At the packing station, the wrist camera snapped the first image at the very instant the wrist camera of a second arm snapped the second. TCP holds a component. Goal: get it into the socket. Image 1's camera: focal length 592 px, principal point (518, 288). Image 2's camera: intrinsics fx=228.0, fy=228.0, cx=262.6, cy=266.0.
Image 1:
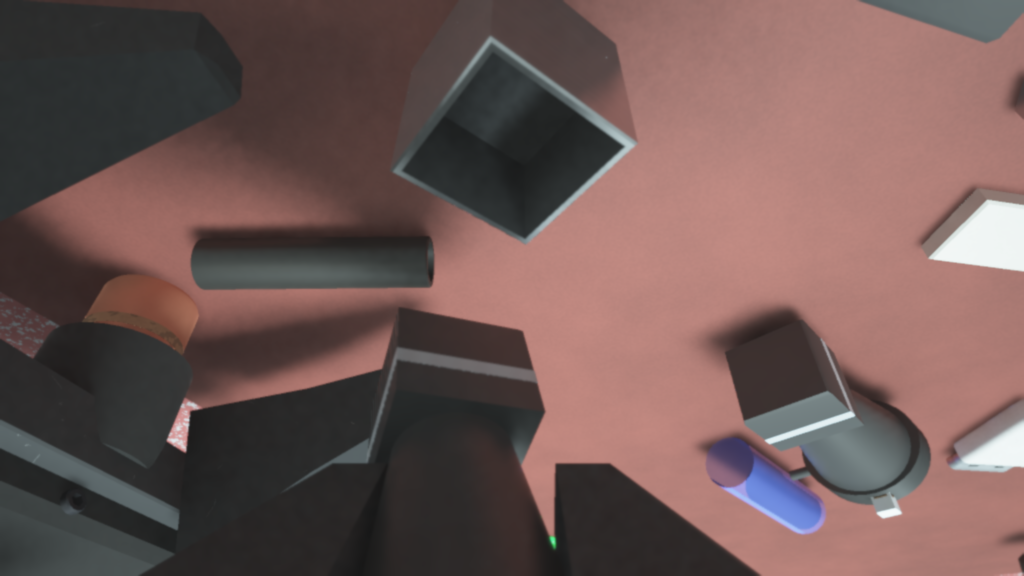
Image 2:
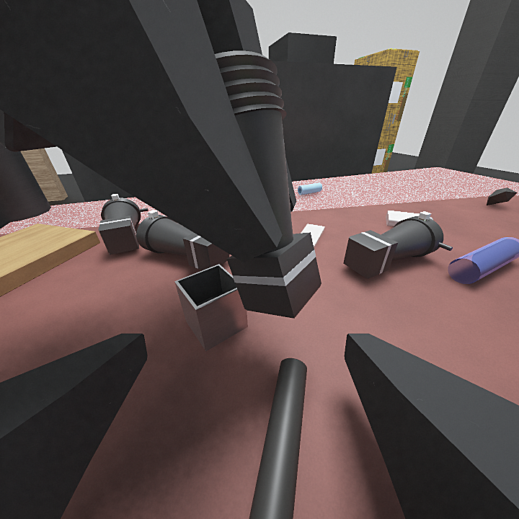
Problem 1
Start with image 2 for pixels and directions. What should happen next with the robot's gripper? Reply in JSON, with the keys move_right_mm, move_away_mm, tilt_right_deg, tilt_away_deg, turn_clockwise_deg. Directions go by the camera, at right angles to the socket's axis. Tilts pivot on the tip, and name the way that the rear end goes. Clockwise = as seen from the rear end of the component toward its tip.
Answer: {"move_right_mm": -33.3, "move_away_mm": 27.4, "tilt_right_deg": 13, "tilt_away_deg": -15, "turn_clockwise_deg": 17}
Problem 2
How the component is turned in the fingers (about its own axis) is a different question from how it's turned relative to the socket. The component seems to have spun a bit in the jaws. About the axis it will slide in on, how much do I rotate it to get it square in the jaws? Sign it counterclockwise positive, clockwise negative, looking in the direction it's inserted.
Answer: 19°
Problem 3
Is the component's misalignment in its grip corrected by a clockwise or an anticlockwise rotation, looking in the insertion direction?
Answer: Anticlockwise
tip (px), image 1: (445, 365)
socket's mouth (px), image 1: (511, 158)
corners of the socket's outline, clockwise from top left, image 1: (492, 51), (625, 146), (525, 239), (401, 171)
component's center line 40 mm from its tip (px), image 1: (460, 549)
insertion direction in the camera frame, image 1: [0.00, -0.76, 0.65]
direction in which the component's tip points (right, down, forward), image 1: [-0.15, -0.51, 0.85]
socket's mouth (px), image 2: (209, 283)
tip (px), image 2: (283, 298)
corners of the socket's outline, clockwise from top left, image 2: (177, 281), (218, 265), (241, 285), (197, 306)
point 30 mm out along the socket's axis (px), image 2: (199, 229)
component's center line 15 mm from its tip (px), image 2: (274, 265)
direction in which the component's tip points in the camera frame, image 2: [0.27, 0.90, 0.33]
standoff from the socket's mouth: 9.7 mm
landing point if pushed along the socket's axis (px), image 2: (283, 315)
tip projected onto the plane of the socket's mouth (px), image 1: (449, 325)
